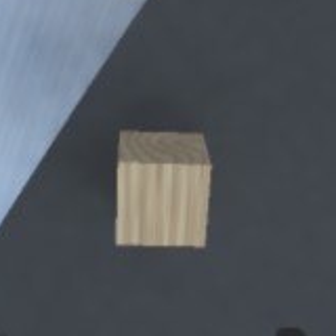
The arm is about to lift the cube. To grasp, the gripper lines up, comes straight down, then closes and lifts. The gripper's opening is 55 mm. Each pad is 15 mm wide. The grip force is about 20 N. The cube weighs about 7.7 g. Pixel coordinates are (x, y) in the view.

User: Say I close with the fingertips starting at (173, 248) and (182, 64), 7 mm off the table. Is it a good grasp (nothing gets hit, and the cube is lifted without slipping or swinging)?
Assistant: Yes
